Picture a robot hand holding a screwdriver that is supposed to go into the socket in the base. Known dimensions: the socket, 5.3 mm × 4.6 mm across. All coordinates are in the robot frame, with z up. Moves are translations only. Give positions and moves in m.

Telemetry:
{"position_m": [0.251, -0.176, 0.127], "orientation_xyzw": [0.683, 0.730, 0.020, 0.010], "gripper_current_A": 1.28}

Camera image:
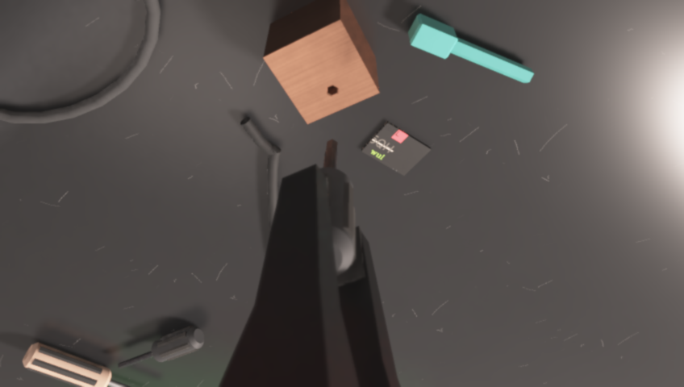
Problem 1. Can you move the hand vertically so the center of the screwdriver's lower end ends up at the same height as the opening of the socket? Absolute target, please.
[0.251, -0.176, 0.092]

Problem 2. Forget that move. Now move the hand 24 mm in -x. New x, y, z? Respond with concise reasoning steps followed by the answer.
Now at [0.251, -0.176, 0.127]
Move by [-0.024, 0.000, 0.000]
x: 0.251 - 0.024 = 0.227
y: -0.176 + 0.000 = -0.176
z: 0.127 + 0.000 = 0.127
=> [0.227, -0.176, 0.127]

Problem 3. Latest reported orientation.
[0.683, 0.730, 0.020, 0.010]
